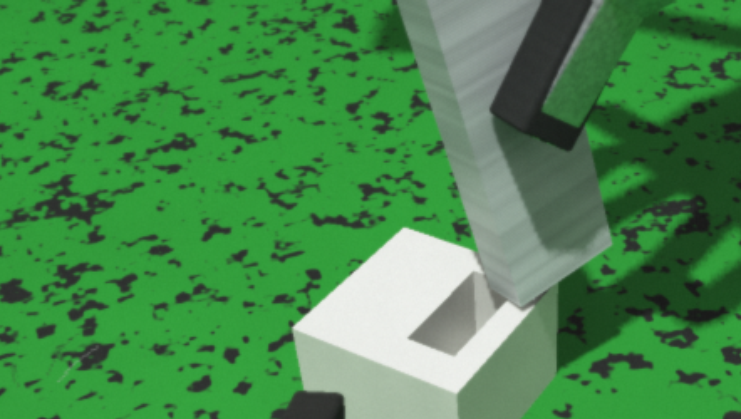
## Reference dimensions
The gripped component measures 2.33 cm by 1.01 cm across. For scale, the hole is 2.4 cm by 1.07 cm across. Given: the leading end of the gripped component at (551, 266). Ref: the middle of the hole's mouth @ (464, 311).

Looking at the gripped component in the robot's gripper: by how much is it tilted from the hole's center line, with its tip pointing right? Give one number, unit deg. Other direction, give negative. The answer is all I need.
+13

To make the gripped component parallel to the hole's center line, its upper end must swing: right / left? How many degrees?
Right, 13 degrees

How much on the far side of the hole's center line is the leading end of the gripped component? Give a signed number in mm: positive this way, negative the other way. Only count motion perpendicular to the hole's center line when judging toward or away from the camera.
+10.1

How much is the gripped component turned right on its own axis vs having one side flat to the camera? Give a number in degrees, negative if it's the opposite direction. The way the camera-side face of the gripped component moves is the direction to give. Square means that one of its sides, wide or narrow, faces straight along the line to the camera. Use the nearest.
+30

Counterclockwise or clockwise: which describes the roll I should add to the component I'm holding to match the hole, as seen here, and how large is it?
Counterclockwise, 22°.

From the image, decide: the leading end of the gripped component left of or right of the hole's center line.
Right

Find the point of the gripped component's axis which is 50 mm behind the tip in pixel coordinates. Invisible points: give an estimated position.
(485, 27)

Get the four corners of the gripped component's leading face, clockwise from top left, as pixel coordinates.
(490, 288), (580, 227), (612, 244), (521, 307)

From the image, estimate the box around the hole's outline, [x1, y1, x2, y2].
[406, 270, 520, 357]

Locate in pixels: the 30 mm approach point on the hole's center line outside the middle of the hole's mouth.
(457, 176)

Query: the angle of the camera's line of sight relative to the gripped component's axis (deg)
55 degrees

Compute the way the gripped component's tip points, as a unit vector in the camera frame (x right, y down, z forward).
[0.24, 0.71, 0.66]

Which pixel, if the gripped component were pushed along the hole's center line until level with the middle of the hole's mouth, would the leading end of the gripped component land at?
(551, 278)
